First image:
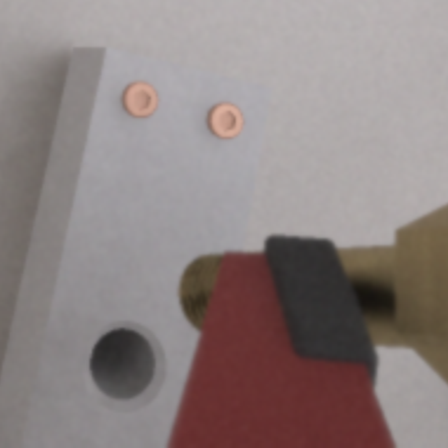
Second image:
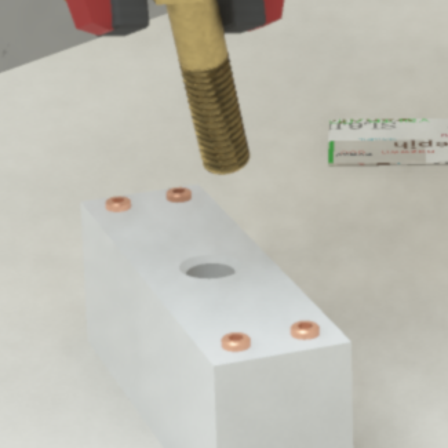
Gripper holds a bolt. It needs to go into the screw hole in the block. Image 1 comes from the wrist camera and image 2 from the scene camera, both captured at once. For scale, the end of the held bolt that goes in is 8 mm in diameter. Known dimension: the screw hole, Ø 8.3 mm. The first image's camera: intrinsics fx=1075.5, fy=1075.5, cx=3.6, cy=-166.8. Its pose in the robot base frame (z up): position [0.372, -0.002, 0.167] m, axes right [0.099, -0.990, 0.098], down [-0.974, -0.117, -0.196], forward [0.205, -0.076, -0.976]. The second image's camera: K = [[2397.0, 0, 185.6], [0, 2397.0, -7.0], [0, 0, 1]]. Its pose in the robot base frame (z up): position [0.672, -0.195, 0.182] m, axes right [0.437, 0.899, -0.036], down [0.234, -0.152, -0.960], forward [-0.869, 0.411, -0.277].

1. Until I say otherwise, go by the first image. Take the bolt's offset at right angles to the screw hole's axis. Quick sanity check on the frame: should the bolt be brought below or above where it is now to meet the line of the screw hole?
Below

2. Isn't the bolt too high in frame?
Yes

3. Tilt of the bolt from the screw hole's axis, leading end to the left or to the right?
left

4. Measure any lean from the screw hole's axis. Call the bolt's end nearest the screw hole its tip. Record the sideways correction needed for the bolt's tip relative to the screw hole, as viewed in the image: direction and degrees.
Right, 16.8°

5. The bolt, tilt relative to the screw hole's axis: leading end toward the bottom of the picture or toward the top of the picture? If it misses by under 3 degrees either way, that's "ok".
down

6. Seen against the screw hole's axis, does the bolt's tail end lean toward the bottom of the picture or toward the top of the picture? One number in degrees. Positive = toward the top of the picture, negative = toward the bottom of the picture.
10.8
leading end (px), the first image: (209, 294)
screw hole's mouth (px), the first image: (124, 366)
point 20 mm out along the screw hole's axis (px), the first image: (164, 421)
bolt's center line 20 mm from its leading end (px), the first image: (332, 295)
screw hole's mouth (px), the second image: (210, 266)
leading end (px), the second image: (226, 160)
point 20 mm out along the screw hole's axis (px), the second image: (206, 153)
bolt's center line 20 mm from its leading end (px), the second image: (204, 60)
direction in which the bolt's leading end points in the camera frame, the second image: [0.18, 0.81, 0.56]
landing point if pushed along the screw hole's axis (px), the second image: (231, 297)
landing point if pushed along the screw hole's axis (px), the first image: (155, 252)

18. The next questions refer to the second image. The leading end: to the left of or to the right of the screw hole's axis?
right

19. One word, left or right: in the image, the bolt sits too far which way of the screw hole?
right
